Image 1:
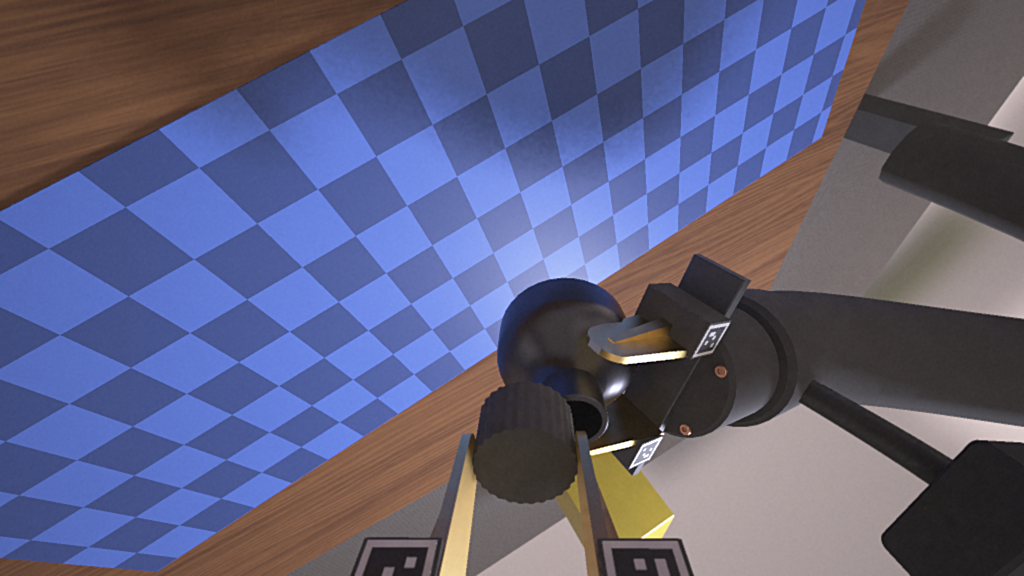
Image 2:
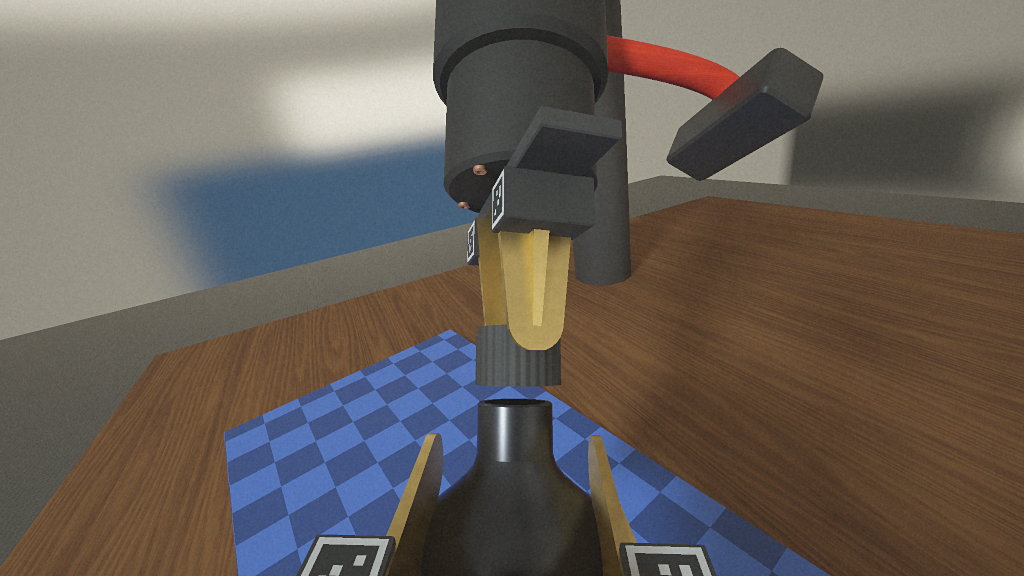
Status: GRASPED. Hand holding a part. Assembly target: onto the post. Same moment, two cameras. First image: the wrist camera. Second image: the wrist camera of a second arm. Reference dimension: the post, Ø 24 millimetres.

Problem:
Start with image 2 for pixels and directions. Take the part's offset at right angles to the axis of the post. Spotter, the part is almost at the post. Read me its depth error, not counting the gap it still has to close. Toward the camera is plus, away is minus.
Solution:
-18 mm
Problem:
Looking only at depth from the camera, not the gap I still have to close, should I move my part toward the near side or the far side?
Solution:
Toward the near side.
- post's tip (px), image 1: (574, 421)
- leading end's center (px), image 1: (525, 418)
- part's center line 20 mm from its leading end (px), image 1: (524, 466)
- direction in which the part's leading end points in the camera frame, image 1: [0.05, -0.42, 0.91]
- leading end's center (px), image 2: (518, 384)
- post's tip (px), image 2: (514, 401)
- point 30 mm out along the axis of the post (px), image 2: (514, 309)
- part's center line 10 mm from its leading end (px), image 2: (518, 356)
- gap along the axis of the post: 5 mm
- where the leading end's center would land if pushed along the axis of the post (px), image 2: (518, 396)
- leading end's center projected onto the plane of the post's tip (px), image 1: (525, 408)
